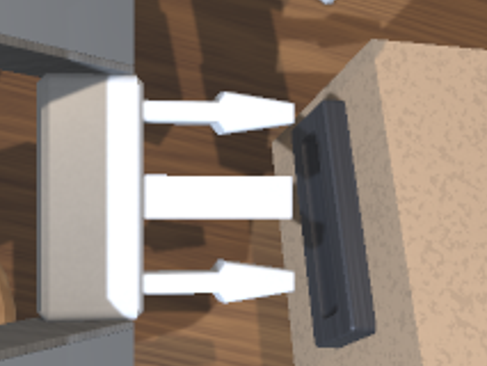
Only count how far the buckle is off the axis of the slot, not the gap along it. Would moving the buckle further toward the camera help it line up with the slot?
No

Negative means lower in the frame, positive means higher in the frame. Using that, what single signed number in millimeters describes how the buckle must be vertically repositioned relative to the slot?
-4 mm

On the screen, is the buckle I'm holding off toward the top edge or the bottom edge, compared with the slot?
top

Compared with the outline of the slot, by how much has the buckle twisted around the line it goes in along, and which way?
Clockwise, 21°.

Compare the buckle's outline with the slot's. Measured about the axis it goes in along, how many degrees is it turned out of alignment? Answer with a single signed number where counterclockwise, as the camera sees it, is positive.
-21 degrees

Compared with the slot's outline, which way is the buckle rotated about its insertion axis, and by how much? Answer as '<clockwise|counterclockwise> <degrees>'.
clockwise 21

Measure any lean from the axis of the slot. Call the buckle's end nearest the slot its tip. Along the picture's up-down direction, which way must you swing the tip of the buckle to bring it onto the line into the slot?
Downward

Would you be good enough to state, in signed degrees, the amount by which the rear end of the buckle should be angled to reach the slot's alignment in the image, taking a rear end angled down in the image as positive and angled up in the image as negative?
-3°
